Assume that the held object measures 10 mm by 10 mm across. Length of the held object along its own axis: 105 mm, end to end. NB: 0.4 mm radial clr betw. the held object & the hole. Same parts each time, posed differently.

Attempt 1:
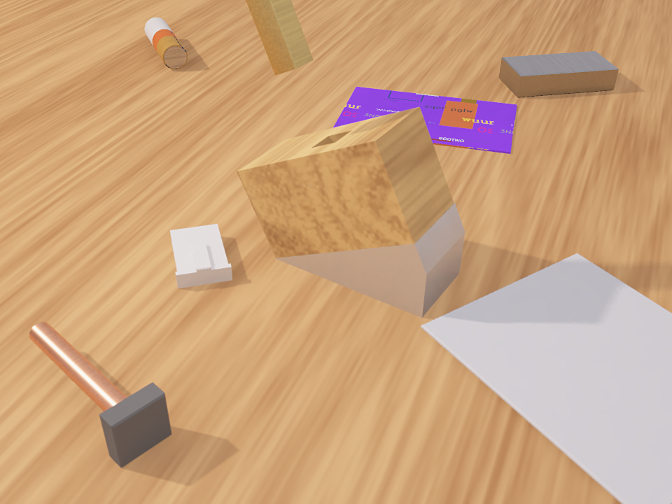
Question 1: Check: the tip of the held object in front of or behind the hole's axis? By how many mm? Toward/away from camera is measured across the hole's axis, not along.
In front, 3.0 mm

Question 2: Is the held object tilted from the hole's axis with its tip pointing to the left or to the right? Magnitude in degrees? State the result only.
Left, 1.3°

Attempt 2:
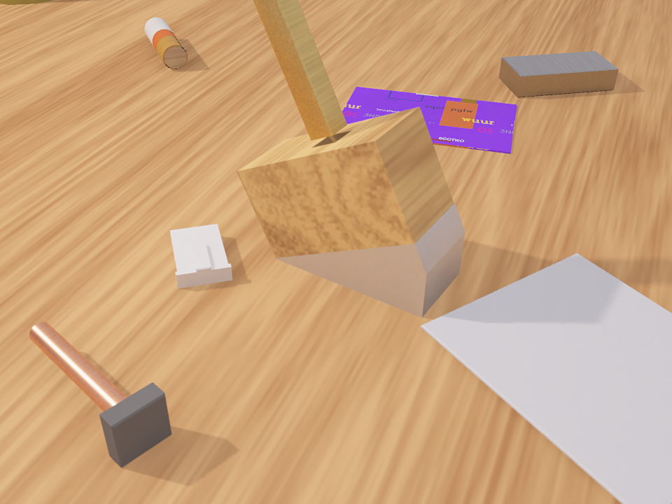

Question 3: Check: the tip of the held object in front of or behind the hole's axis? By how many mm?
0.0 mm

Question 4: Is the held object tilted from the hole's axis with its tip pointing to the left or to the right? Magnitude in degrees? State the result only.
0.0°

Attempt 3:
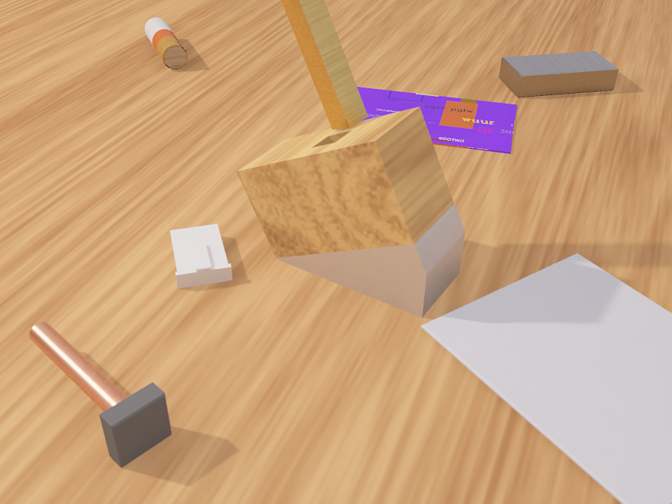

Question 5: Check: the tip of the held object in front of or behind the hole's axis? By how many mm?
Behind, 10.3 mm

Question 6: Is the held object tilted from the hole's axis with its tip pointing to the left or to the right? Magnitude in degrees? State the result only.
Left, 0.2°
